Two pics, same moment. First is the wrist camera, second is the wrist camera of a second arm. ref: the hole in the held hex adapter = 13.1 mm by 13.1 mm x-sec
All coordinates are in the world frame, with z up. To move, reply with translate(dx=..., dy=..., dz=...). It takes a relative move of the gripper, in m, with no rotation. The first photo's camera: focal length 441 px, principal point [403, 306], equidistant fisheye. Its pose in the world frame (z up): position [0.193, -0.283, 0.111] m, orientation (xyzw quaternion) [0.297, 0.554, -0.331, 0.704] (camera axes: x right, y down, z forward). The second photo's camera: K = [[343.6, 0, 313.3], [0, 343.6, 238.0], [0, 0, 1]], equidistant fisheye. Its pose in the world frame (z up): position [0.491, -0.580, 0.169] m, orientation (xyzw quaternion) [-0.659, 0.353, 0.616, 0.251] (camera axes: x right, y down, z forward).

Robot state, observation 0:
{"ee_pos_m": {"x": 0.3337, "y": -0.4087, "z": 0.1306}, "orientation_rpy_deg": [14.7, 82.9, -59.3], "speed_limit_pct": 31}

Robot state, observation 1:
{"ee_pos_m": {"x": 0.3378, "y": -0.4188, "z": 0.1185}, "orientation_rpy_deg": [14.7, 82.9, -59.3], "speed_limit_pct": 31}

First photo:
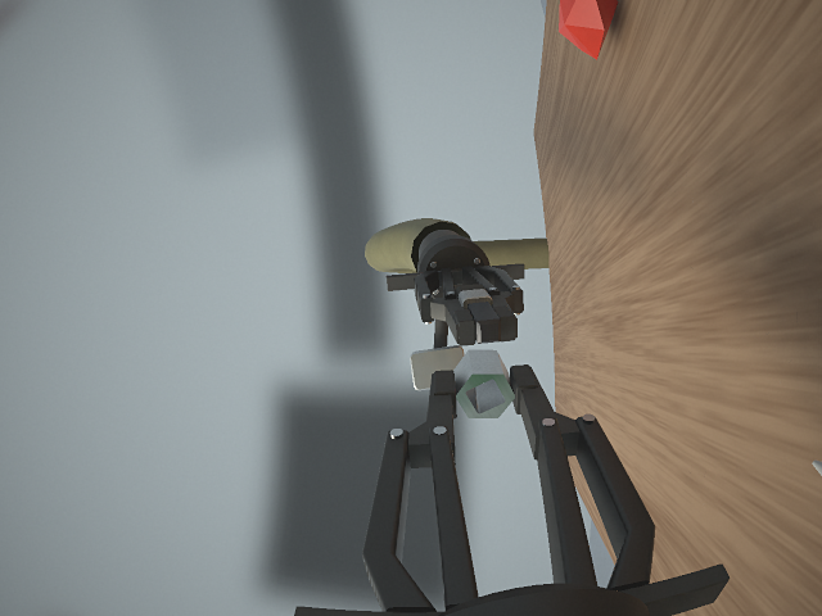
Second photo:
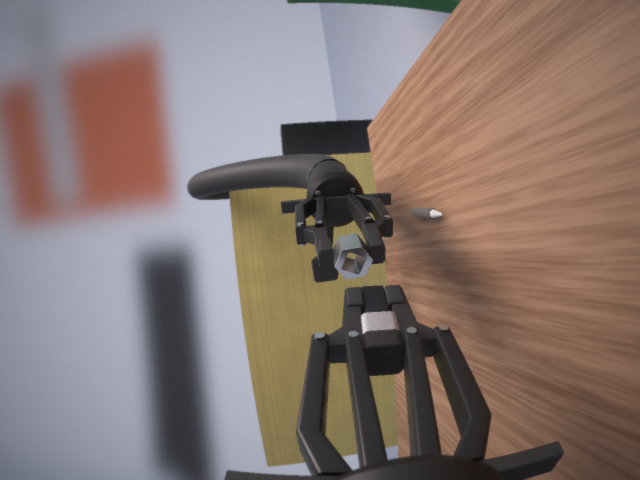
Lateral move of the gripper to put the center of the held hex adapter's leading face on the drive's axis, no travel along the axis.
translate(dx=-0.0069, dy=-0.0045, dz=-0.0095)
